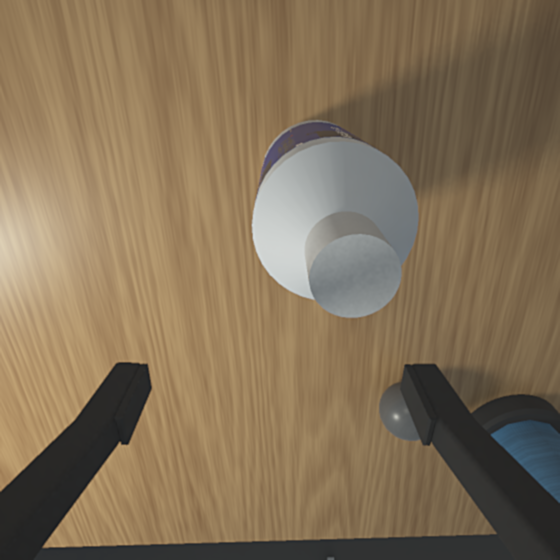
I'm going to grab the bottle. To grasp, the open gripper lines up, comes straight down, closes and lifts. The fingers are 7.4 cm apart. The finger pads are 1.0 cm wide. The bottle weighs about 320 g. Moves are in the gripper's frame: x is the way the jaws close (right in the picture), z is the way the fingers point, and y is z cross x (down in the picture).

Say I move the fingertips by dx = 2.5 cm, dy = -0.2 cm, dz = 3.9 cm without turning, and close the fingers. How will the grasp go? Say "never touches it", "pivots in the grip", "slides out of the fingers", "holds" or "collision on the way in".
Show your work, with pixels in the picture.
Open fingertips: [245, 304] and [440, 305]
Their height above the table: 13.3 cm
Way in: clear.
Between the pads: nothing. They close 0.4 cm to the side of it.
Answer: never touches it
